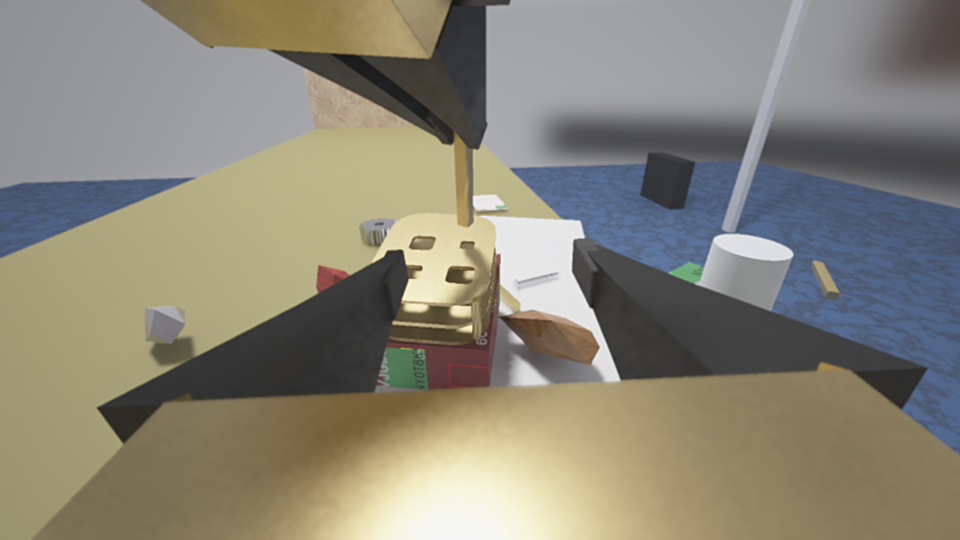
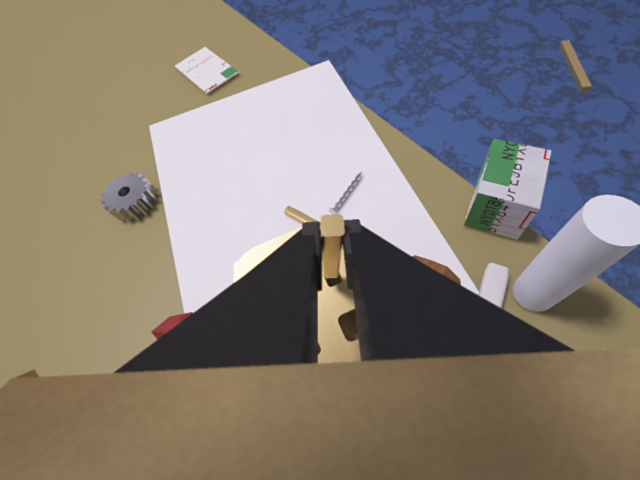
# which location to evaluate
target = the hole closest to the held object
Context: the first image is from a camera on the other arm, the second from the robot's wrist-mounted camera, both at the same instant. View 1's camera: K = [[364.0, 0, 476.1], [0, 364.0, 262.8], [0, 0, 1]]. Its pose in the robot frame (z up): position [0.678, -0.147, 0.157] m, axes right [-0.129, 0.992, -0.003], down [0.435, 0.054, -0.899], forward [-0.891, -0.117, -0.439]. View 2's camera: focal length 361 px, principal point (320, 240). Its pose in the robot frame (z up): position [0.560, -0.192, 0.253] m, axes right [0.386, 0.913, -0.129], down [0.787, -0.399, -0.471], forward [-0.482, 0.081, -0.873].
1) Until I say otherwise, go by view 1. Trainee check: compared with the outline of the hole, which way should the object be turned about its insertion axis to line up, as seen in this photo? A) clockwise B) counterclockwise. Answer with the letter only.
B
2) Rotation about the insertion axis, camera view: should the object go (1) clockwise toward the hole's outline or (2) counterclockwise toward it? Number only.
2
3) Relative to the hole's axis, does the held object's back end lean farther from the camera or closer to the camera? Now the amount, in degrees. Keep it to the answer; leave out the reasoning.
0 degrees
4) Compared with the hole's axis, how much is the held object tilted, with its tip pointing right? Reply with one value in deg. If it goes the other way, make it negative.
-2
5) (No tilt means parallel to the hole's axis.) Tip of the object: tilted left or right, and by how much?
Left by 2°
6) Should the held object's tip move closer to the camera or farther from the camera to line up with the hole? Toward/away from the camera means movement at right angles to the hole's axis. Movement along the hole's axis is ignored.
Closer
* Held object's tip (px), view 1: (465, 223)
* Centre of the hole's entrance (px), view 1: (467, 245)
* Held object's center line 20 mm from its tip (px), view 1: (464, 190)
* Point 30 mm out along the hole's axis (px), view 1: (464, 199)
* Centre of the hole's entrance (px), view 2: (333, 277)
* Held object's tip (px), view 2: (330, 270)
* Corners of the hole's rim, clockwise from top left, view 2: (322, 273), (337, 267), (343, 281), (329, 288)
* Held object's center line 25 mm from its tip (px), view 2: (331, 257)
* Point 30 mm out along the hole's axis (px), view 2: (332, 265)
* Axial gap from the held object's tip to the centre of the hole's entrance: 14 mm
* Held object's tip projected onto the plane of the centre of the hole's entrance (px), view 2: (331, 276)
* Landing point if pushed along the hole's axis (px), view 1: (466, 243)
